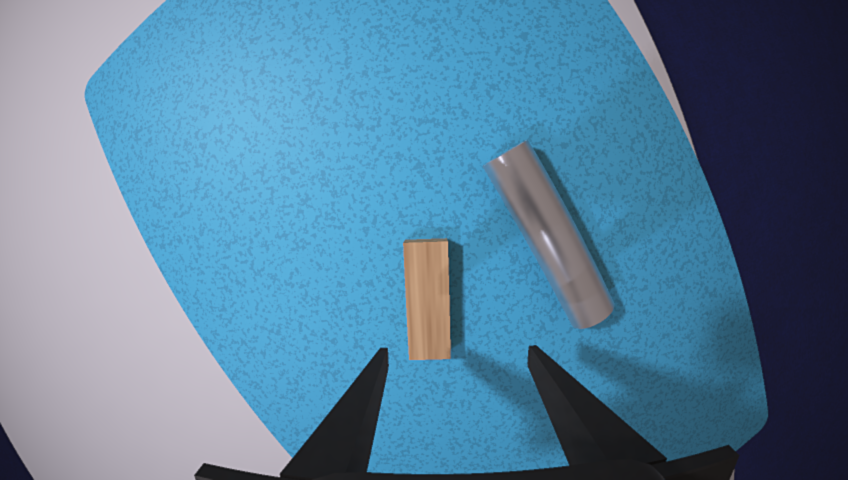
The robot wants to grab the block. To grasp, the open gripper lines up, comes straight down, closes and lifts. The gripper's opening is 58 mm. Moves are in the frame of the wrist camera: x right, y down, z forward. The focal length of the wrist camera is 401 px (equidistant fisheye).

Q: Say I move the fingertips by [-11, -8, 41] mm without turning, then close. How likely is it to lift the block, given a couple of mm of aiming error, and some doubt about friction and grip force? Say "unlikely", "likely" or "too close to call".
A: too close to call

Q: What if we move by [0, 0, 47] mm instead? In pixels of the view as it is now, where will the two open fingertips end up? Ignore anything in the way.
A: [395, 331] and [505, 330]

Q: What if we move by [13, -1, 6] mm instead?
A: [420, 351] and [553, 347]

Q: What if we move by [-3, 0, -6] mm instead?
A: [378, 361] and [523, 359]
